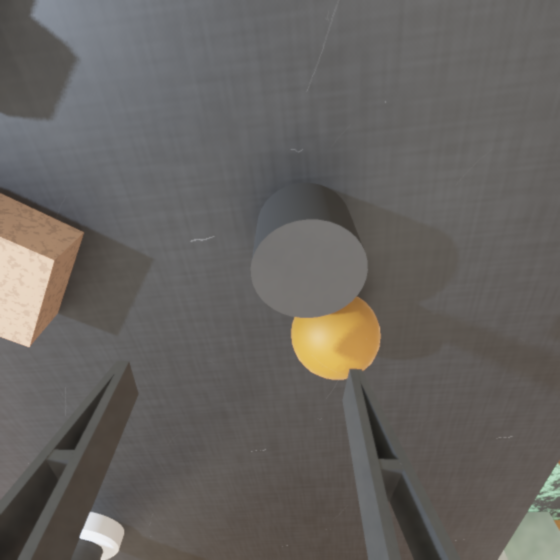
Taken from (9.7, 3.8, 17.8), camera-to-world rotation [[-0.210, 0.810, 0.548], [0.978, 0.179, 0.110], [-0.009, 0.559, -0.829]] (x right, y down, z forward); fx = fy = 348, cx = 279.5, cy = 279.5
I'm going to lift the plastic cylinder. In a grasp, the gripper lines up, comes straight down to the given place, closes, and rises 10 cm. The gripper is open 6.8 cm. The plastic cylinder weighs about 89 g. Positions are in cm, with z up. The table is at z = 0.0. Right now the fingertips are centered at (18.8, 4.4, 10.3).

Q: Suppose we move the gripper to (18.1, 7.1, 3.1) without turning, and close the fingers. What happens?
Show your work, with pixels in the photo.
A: Open fingertips: (242, 260) and (380, 265)
Their height above the table: 3.1 cm
Way in: clear.
The fingers overlap it by 1.5 cm from their tips.
Width at the pads: 5.1 cm
Once gripped, the pads press on it head-on.
Weight: about 89 g
Center of mass: (306, 248), 0.4 cm horizontally from the middle of where it's gripped
The pads can hold that.
Answer: It's held firmly, and lifts cleanly.

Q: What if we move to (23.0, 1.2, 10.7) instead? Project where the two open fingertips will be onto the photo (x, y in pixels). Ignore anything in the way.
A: (43, 447) and (228, 453)

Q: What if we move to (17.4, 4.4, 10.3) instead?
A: (133, 346) and (360, 353)

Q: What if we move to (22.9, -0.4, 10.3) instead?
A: (1, 431) and (186, 436)

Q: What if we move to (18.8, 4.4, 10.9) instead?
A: (127, 393) and (349, 400)

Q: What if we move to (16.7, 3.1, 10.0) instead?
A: (89, 315) and (323, 323)

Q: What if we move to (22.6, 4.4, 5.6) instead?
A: (169, 352) and (307, 356)
